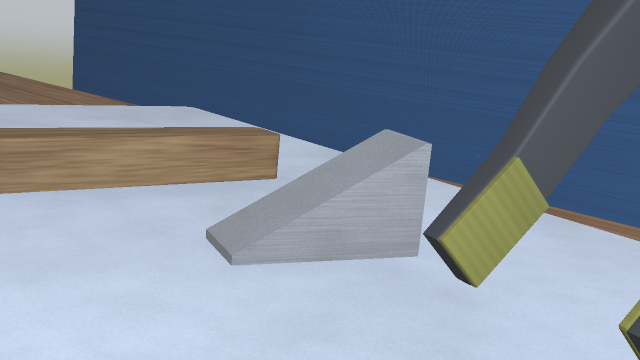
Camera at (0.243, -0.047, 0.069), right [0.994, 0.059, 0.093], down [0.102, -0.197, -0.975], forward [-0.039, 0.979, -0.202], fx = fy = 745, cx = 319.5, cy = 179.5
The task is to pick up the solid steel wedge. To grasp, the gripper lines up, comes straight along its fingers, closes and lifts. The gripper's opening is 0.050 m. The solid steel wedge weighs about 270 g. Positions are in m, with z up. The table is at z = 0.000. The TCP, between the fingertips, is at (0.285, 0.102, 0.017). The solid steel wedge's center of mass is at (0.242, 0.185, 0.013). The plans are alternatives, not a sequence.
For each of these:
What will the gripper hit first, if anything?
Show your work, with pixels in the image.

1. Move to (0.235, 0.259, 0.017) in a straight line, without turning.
Path of the gripper's tip: (535, 304) to (331, 155)
Height above the table: 0.017 m to 0.017 m
After 0.045 m, a finger hits the solid steel wedge at (431, 143).
Answer: The solid steel wedge

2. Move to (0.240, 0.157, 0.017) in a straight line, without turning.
Path of the gripper's tip: (535, 304) to (332, 216)
Height above the table: 0.017 m to 0.017 m
After 0.043 m, a finger hits the solid steel wedge at (426, 144).
Answer: The solid steel wedge
